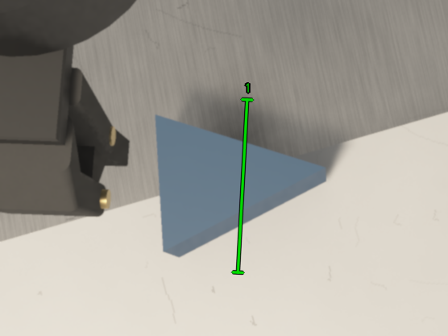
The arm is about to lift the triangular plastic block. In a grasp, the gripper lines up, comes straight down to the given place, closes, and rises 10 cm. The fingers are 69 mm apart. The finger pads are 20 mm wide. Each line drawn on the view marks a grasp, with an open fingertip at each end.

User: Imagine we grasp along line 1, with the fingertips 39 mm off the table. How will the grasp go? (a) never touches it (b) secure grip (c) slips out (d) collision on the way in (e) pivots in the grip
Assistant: b
